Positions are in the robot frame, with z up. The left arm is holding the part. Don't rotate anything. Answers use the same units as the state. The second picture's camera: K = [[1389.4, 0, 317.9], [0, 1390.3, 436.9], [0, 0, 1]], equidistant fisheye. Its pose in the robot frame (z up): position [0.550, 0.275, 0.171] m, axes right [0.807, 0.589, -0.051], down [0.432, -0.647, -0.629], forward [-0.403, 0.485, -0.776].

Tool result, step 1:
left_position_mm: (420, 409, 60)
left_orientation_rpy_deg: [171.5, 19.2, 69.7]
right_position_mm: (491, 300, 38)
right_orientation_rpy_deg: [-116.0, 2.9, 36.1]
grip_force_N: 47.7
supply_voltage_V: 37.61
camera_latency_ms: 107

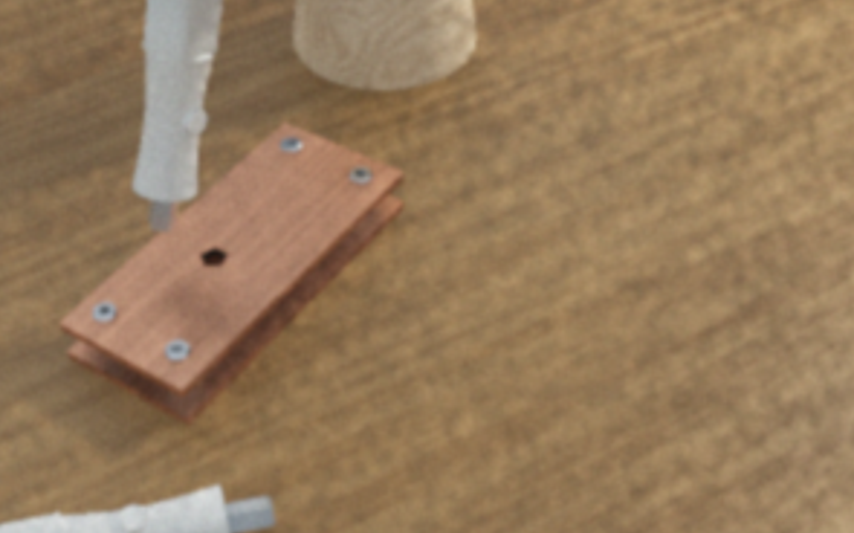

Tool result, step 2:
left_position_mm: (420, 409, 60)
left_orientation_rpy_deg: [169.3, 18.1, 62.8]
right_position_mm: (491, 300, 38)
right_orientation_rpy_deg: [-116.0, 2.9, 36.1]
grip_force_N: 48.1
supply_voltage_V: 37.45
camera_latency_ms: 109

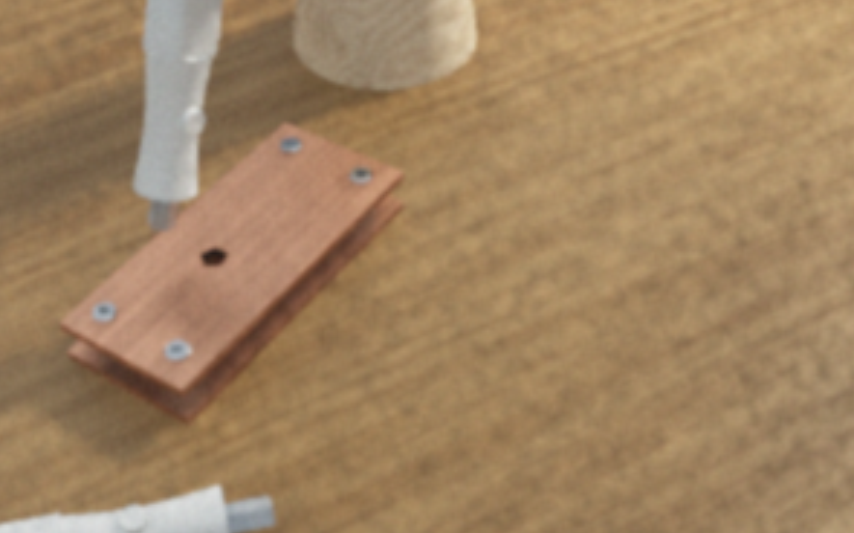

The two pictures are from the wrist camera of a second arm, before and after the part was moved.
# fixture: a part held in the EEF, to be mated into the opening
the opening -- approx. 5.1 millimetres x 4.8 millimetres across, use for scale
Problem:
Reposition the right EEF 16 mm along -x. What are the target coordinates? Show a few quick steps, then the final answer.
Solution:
Now at (491, 300, 38)
Move by (-16, 0, 0)
x: 491 - 16 = 475
y: 300 + 0 = 300
z: 38 + 0 = 38
Final answer: (475, 300, 38)
